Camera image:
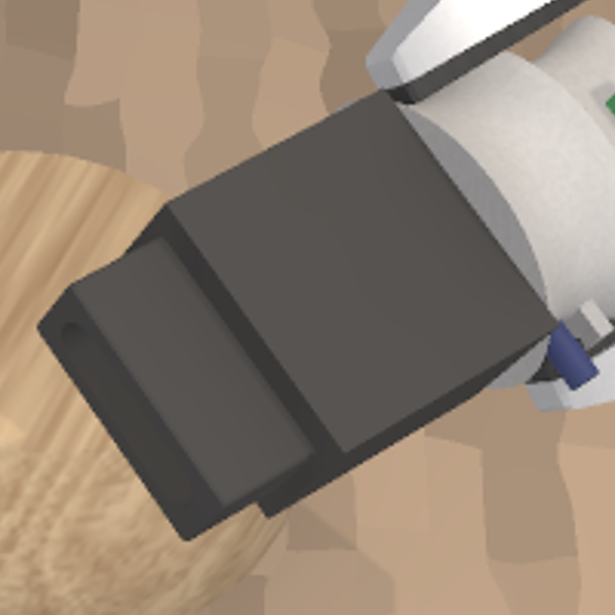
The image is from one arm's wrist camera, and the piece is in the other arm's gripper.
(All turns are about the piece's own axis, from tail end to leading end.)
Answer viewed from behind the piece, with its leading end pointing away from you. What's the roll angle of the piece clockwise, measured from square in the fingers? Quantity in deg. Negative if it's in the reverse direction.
20
